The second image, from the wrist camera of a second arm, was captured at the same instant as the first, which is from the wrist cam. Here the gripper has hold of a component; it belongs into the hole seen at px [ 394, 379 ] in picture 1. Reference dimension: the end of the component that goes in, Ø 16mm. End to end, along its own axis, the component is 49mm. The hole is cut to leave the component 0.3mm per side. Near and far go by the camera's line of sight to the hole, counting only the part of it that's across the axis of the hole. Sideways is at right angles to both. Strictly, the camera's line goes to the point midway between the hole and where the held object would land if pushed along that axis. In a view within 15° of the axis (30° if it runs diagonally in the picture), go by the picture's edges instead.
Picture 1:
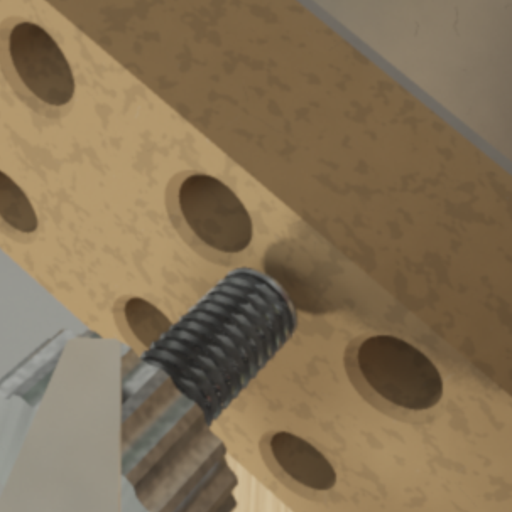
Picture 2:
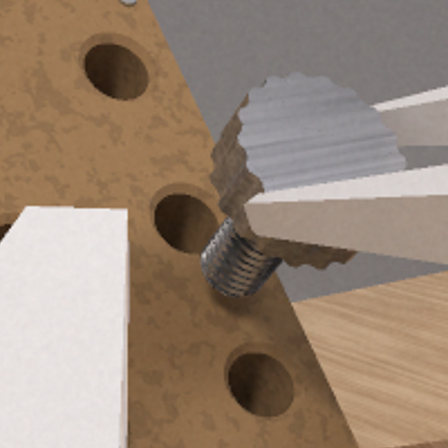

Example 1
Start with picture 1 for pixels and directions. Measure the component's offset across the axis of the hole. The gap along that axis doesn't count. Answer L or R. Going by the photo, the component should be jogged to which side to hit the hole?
R
